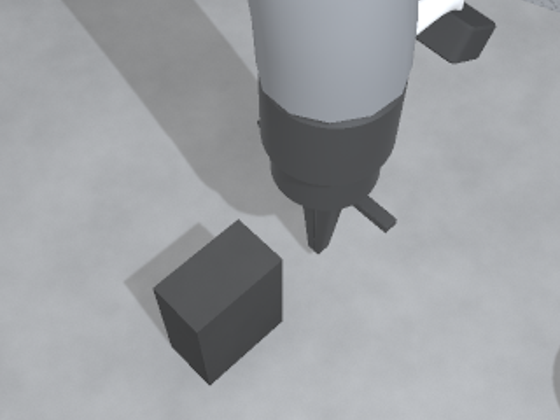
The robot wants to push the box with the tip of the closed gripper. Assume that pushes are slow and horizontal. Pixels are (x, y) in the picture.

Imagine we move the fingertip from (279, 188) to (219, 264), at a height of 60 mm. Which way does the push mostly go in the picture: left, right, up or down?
down

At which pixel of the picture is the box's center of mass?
(223, 306)

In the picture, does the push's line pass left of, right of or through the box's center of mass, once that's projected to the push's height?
Left of it

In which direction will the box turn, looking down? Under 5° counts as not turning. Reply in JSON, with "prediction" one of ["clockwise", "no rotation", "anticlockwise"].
{"prediction": "anticlockwise"}
